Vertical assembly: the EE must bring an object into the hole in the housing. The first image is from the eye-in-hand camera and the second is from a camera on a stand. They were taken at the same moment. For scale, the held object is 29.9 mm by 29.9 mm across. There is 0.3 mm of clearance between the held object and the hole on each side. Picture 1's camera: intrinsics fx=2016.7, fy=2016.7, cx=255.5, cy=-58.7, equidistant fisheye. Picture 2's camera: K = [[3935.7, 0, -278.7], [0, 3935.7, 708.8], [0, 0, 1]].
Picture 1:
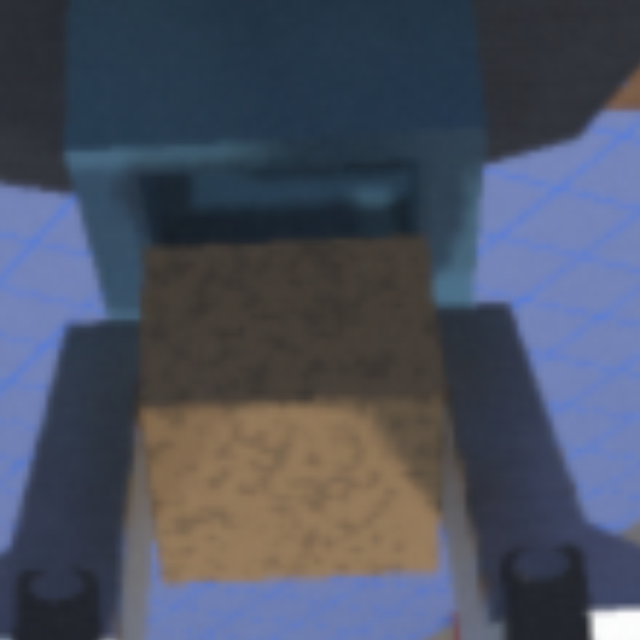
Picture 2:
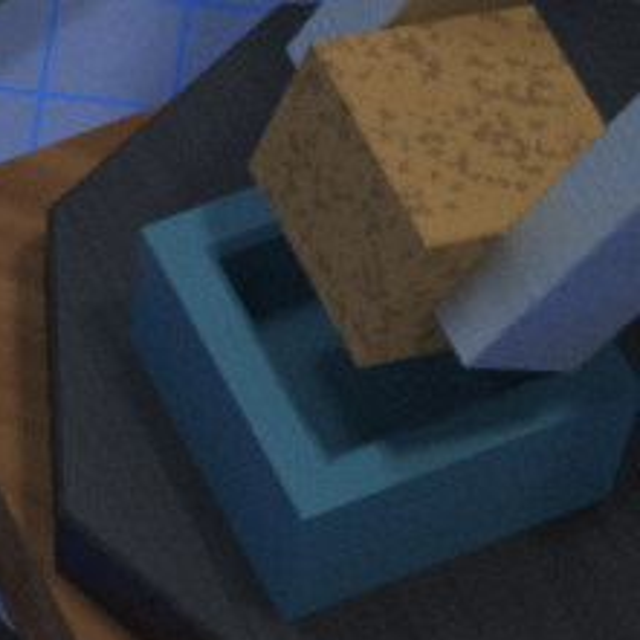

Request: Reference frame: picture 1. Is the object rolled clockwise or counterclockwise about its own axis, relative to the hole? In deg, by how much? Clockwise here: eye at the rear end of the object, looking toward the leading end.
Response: clockwise, 1.2°

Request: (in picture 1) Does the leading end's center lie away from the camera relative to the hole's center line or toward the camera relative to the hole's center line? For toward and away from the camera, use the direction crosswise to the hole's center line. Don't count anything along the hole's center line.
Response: toward

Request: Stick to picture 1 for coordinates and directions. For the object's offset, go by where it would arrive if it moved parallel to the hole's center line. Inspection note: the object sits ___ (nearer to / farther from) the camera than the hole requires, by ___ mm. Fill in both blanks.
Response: Nearer to, 1.3 mm

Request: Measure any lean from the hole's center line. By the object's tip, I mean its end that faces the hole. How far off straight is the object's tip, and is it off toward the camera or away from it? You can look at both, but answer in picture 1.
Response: 15.6°, away from the camera

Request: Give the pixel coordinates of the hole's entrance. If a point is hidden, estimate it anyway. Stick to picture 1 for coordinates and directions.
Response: (284, 243)

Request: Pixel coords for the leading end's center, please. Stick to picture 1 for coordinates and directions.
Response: (289, 334)

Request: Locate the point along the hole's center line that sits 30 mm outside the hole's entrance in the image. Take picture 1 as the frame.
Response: (295, 487)

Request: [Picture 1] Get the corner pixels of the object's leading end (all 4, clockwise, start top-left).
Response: (146, 248), (422, 235), (418, 411), (166, 423)

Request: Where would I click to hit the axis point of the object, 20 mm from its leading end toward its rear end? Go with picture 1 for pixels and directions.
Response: (295, 476)

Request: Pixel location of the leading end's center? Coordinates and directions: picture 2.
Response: (410, 247)

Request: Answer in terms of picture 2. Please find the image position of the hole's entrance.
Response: (388, 307)

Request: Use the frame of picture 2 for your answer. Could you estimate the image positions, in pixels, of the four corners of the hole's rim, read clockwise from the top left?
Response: (217, 252), (445, 167), (563, 363), (329, 452)

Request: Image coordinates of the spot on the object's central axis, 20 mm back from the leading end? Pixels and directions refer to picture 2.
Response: (474, 136)

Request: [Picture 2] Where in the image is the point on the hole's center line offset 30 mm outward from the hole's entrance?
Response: (418, 162)

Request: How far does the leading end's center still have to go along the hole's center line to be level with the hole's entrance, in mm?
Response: 12.3 mm

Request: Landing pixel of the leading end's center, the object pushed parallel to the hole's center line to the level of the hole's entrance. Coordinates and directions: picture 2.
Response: (398, 304)

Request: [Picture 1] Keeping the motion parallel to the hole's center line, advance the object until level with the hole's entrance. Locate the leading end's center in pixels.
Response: (284, 237)

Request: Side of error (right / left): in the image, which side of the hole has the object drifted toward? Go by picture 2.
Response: Right

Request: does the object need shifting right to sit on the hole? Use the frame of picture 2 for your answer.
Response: no
